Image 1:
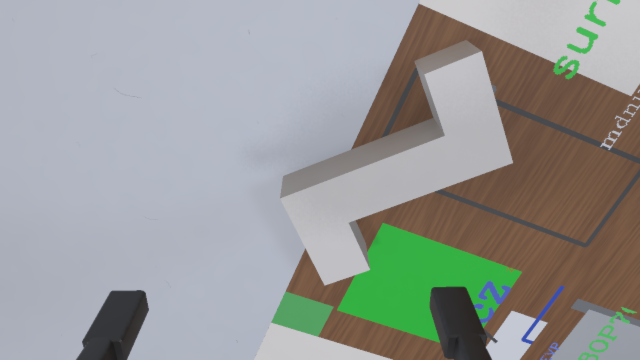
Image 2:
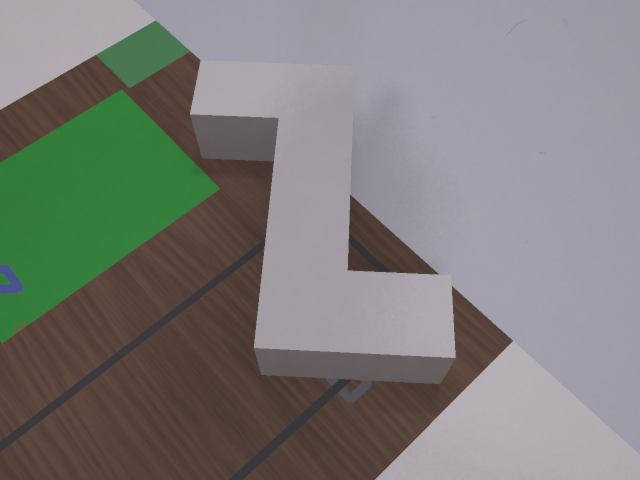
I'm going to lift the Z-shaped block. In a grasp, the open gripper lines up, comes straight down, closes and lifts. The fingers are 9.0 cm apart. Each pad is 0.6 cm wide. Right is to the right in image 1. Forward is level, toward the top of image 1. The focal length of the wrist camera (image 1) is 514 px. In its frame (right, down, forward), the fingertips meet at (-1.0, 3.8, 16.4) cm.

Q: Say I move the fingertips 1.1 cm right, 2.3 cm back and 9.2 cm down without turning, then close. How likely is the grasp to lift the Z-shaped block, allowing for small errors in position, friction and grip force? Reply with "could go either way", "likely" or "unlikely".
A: likely

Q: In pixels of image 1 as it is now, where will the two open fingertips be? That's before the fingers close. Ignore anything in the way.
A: (230, 217) and (410, 215)
